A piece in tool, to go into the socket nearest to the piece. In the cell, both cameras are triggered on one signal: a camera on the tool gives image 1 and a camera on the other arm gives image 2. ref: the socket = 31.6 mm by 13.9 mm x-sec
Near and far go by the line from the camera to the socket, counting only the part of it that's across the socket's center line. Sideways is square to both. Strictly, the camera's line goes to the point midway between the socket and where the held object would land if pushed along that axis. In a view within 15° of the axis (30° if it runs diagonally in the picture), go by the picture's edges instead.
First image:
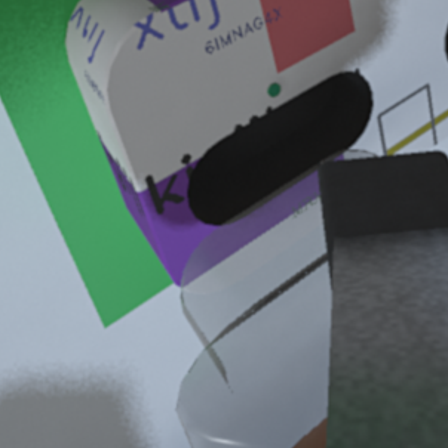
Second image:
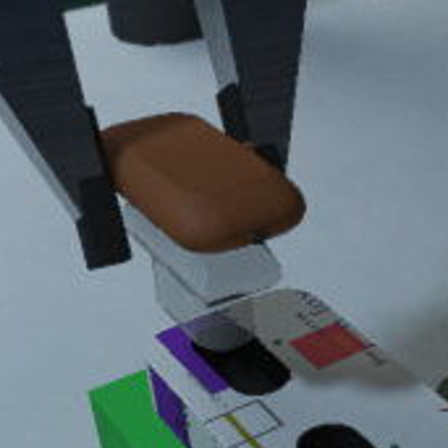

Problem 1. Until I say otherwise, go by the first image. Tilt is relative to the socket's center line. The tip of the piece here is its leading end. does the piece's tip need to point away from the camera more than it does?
no
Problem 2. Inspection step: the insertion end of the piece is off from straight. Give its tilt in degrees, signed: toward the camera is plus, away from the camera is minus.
-2°
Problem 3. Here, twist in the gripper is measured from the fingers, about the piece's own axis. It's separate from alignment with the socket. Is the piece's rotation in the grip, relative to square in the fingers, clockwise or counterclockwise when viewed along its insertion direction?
Counterclockwise
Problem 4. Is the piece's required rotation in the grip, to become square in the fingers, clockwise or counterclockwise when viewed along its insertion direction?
Clockwise
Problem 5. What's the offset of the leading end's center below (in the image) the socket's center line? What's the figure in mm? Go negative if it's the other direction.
7.9
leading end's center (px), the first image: [287, 230]
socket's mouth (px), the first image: [287, 146]
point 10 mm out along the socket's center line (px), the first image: [331, 183]
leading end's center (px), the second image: [205, 317]
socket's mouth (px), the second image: [239, 358]
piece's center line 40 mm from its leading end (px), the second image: [188, 150]
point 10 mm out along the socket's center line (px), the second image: [234, 321]
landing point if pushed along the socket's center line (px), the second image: [210, 349]
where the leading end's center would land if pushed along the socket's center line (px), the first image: [251, 192]
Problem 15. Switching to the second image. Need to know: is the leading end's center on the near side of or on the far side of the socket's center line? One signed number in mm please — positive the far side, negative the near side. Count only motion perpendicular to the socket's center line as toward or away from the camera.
5.0
